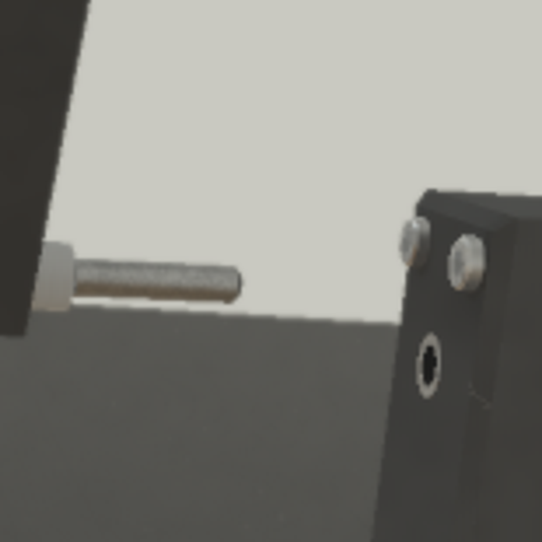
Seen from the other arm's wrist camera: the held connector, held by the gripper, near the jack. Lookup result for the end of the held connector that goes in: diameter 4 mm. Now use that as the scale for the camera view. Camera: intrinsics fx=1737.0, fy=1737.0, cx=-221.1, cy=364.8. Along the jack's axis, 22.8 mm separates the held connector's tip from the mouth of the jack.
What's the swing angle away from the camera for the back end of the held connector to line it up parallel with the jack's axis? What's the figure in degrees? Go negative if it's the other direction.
4

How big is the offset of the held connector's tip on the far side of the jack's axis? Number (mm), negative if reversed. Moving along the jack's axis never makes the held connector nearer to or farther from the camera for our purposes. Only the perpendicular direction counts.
-7

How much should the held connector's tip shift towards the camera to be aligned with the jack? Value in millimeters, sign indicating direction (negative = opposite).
-7

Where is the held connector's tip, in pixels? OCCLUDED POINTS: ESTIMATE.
(238, 284)

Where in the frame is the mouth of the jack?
(429, 365)

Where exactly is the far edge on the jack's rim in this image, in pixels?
(422, 364)

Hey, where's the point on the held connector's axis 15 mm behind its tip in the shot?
(96, 278)

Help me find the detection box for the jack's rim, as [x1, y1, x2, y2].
[421, 344, 436, 386]

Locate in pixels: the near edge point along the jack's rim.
(436, 366)

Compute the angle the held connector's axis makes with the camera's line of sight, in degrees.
73°

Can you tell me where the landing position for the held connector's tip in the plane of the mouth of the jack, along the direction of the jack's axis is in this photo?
(458, 298)

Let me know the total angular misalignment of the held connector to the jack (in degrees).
4°
